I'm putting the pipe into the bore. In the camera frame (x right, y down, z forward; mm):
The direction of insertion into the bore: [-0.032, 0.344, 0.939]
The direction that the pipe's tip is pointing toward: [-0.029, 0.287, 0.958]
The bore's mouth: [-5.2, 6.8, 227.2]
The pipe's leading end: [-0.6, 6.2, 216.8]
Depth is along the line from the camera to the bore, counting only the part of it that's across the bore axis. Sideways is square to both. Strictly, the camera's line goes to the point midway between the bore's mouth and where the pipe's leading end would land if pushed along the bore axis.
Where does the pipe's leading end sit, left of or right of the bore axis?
right
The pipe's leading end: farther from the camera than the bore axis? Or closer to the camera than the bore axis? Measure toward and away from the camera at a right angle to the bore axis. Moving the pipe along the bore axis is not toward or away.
closer
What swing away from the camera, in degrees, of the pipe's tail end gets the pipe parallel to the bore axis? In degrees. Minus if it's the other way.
3
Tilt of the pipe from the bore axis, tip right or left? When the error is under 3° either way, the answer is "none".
none
